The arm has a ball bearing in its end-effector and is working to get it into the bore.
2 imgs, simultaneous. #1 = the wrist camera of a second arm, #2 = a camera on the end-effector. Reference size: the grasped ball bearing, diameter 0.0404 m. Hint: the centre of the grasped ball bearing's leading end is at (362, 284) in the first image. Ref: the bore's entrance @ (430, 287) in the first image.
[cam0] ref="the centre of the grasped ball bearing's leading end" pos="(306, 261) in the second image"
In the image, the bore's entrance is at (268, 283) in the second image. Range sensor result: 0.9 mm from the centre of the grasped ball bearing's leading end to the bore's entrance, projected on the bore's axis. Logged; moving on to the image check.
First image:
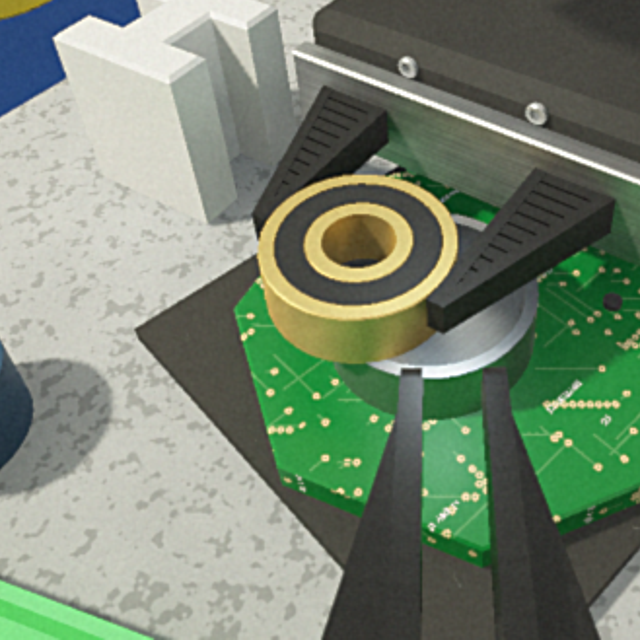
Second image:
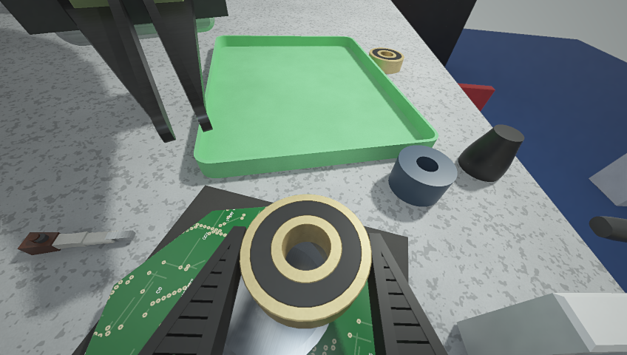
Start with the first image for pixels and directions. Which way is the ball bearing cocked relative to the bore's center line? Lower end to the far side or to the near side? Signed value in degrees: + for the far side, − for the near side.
+1
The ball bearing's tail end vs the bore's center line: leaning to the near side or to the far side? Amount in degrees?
Near side, 1°
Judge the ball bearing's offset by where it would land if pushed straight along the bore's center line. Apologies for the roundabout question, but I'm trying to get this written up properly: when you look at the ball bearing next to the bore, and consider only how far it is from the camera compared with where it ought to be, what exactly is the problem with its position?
It's too far from the camera
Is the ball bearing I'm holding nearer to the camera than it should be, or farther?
It's farther than it should be.
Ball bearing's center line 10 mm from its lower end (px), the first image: (359, 252)
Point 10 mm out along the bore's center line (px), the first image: (429, 255)
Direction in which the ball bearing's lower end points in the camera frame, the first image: [-0.02, 0.75, 0.66]
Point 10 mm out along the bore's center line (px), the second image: (265, 273)
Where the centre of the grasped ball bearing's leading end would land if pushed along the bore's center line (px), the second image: (306, 262)
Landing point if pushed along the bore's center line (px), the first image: (362, 287)
